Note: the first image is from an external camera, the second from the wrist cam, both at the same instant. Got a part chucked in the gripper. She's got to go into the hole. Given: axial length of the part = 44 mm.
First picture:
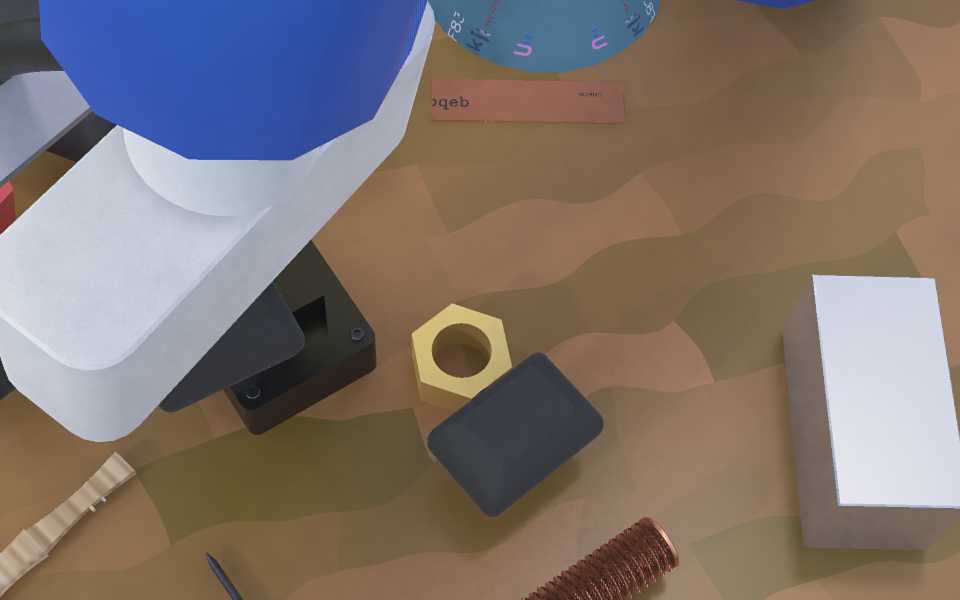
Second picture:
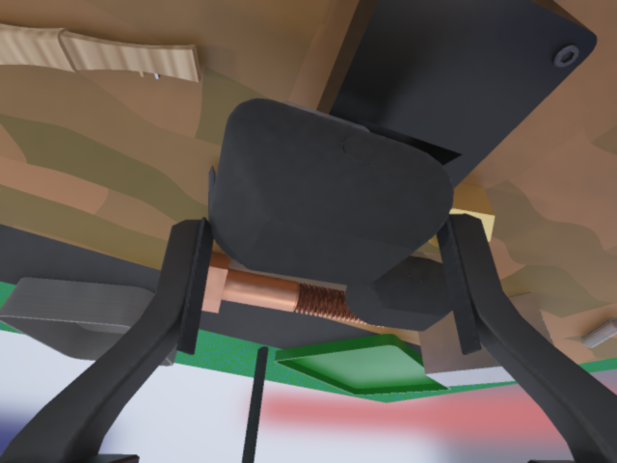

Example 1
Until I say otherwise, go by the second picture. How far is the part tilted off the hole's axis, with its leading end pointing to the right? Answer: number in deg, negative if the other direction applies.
-2
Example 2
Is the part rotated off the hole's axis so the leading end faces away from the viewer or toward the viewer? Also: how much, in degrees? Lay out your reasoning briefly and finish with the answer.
Leading end at (321, 125)
30 mm back along its center line: (323, 208)
If it were straight, that would be at (317, 201)
The difference has a component of 7.8 px away from the viewer
At about 2.93 px/mm, that's 7.8 / 2.93 = 2.7 mm
Its back end leans asin(2.7 / 30) = 5° that way, so its leading end points toward the viewer
Answer: 5° toward
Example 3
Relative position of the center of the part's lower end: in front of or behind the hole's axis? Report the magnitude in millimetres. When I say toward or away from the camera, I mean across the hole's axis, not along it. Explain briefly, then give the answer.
The second picture: leading end at (321, 125), hole at (399, 154)
The first picture: leading end at (215, 367), hole at (289, 335)
Let g be the gap along the axis, d the offset away from the second picture's camera, and s the offset to the right in the second picture
s ≈ -22.5 mm
In the second picture it looks -13.6 mm out along the axis: 0.65 g + 0.75 d + 0.13 s = -13.6
In the first picture it looks -6.3 mm out along the axis: 0.44 g - 0.57 d + 0.7 s = -6.3
Solving: g = 1.4 mm, d = -15.5 mm
Answer: 15.5 mm in front
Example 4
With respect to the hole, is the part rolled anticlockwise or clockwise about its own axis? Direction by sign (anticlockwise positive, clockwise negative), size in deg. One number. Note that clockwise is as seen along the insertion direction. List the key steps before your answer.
Across its leading end, its midline runs from (284, 114) to (355, 137)
Matched to the hole, that would run from (283, 115) to (356, 135)
So it's rolled about 2° clockwise
Answer: -2
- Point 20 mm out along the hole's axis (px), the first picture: (284, 309)
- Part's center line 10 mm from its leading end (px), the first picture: (214, 355)
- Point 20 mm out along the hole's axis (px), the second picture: (408, 201)
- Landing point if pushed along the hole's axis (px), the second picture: (321, 123)
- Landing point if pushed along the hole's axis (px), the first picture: (215, 369)
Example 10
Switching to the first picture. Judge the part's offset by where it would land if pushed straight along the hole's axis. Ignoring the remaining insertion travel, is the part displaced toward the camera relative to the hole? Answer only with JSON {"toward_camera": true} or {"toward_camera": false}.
{"toward_camera": true}
